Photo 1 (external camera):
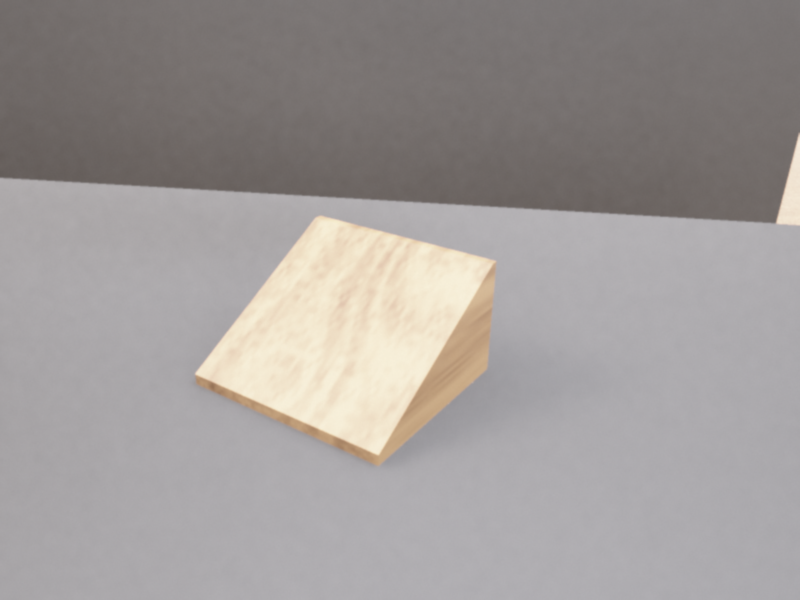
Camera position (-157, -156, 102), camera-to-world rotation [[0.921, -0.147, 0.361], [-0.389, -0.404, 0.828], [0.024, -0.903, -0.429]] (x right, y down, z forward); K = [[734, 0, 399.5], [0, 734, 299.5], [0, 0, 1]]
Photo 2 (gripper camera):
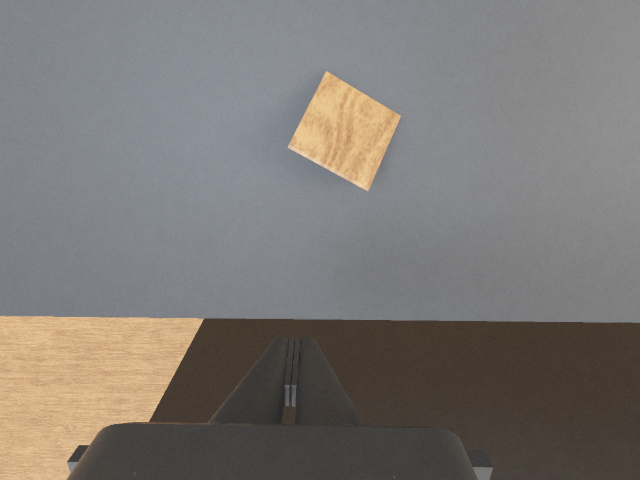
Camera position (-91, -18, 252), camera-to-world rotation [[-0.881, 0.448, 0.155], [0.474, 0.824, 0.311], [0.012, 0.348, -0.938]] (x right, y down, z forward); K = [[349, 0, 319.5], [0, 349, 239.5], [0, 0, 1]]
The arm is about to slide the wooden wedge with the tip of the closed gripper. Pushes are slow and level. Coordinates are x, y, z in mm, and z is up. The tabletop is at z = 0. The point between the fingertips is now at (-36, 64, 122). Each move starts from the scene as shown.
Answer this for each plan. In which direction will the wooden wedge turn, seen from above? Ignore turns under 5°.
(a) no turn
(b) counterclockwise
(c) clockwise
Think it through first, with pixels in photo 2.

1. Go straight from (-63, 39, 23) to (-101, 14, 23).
Center of mass: (340, 140)
Path: (319, 210) to (353, 149)
Looking along the push, its line passes 9 mm right of the center of mass.
Pushing on the right turns it counterclockwise.
Answer: b

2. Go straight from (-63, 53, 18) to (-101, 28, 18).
Center of mass: (340, 140)
Path: (328, 225) to (362, 167)
Looking along the push, its line passes 21 mm right of the center of mass.
Pushing on the right turns it counterclockwise.
Answer: b

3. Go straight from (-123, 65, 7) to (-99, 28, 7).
Center of mass: (340, 140)
Path: (410, 196) to (357, 166)
Looking along the push, its line passes 10 mm left of the center of mass.
Pushing on the left turns it clockwise.
Answer: c

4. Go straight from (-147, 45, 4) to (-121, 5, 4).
Center of mass: (340, 140)
Path: (429, 155) to (370, 121)
Looking along the push, its line passes 20 mm right of the center of mass.
Pushing on the right turns it counterclockwise.
Answer: b

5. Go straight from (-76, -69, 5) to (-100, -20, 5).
Center of mass: (340, 140)
Path: (254, 46) to (326, 100)
Looking along the push, its line passes 15 mm left of the center of mass.
Pushing on the left turns it clockwise.
Answer: c

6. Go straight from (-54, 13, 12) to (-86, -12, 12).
Center of mass: (340, 140)
Path: (289, 180) to (312, 123)
Looking along the push, its line passes 21 mm left of the center of mass.
Pushing on the left turns it clockwise.
Answer: c

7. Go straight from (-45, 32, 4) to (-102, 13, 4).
Center of mass: (340, 140)
Path: (292, 206) to (351, 144)
Looking along the push, its line passes 8 mm right of the center of mass.
Pushing on the right turns it counterclockwise.
Answer: b

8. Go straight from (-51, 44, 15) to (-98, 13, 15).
Center of mass: (340, 140)
Path: (308, 221) to (347, 150)
Looking along the push, its line passes 6 mm right of the center of mass.
Pushing on the right turns it counterclockwise.
Answer: b
